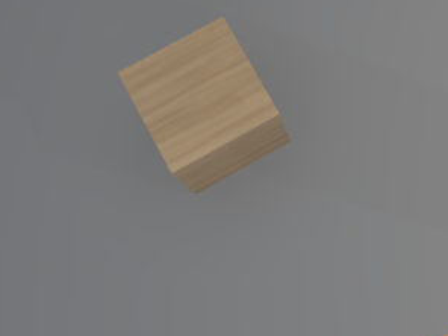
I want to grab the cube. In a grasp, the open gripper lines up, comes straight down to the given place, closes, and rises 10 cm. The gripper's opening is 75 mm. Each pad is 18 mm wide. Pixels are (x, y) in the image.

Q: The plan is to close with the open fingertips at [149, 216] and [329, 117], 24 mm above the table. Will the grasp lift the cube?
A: Yes
